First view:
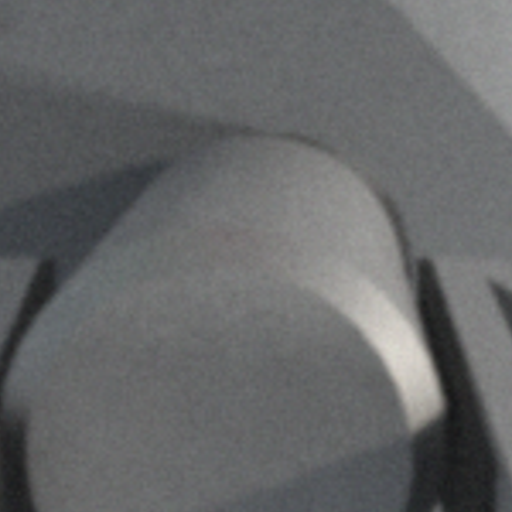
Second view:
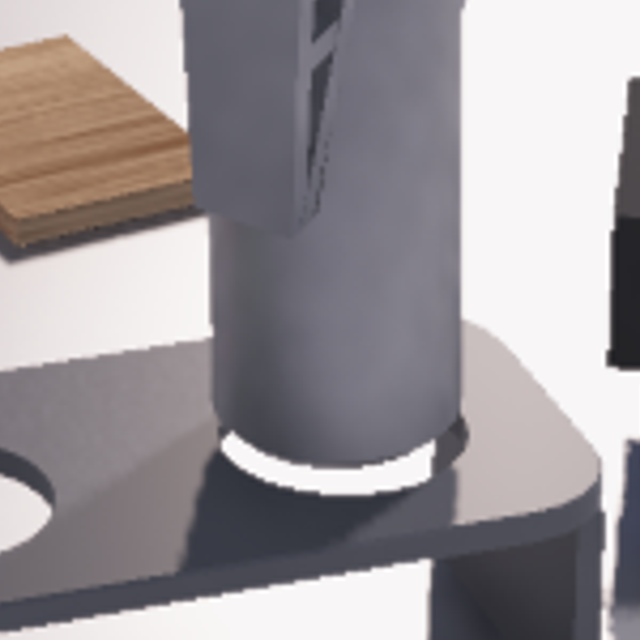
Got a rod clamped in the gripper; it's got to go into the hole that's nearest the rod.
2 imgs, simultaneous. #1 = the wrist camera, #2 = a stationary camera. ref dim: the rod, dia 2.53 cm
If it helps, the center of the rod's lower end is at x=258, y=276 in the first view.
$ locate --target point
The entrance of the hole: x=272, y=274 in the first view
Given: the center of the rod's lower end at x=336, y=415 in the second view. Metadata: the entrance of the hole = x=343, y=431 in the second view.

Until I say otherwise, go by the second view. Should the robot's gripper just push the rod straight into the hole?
Not yet. Shift the rod 1 mm to the right and 1 mm further from the camera. Then slide it straight in.
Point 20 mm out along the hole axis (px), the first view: x=274, y=314
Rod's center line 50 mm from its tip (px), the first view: x=230, y=404
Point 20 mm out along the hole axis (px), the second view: x=344, y=257
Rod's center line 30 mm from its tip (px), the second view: x=334, y=155
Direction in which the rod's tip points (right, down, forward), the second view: [0.06, 0.89, 0.46]
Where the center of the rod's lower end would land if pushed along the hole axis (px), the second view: x=336, y=436
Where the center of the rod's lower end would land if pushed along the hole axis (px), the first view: x=258, y=271
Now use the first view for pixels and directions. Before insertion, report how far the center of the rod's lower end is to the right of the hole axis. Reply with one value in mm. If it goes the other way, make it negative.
-1
